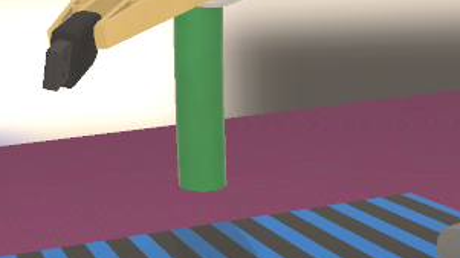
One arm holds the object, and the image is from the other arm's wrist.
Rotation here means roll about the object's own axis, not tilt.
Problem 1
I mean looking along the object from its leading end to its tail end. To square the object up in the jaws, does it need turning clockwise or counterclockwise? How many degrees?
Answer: 18° counterclockwise
